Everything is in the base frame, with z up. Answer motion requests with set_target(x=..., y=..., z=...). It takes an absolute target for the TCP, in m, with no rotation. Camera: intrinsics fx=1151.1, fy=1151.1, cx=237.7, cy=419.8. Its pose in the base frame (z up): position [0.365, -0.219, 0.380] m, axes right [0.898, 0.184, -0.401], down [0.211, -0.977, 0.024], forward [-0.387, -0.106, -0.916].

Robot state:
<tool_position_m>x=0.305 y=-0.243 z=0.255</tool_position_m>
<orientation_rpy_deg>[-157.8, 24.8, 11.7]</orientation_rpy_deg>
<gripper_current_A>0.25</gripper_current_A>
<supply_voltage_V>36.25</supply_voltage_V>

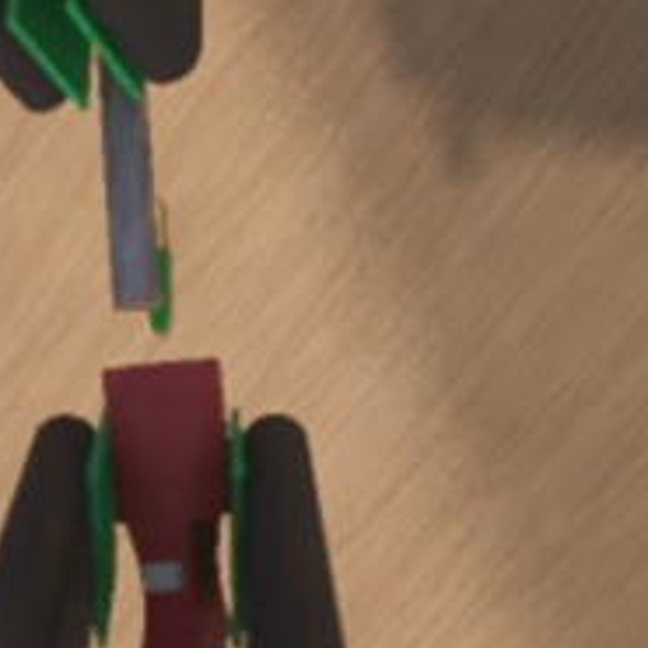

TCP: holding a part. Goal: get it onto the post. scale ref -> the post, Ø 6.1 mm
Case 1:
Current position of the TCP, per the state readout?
x=0.305 y=-0.243 z=0.255
